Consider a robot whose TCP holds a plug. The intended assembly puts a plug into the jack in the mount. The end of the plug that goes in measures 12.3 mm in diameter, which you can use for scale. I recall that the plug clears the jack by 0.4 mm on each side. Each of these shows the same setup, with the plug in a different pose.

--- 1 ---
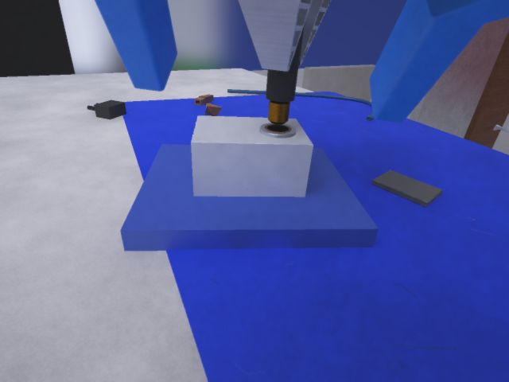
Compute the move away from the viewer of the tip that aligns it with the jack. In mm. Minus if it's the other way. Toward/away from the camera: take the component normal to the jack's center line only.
-3.4
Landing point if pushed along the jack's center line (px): (277, 126)
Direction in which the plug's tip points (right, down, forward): [-0.06, 0.87, 0.50]

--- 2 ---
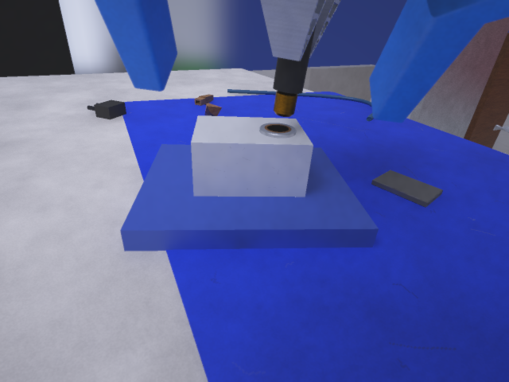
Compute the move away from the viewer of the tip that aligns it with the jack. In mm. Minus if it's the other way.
-0.3
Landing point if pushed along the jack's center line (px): (281, 128)
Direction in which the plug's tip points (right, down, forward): [-0.13, 0.86, 0.49]

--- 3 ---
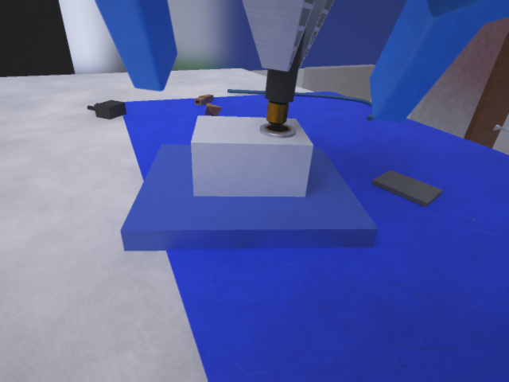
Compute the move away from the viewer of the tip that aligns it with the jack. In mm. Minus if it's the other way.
-1.6
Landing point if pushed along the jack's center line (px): (275, 127)
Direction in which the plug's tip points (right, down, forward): [-0.10, 0.87, 0.49]

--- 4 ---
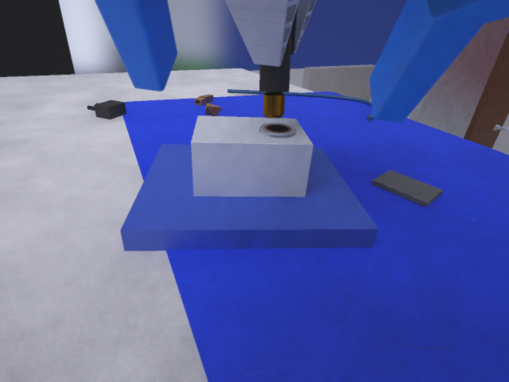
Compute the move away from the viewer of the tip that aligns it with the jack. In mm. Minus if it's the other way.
3.5
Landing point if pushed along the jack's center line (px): (272, 129)
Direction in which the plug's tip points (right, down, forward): [-0.01, 0.95, 0.30]
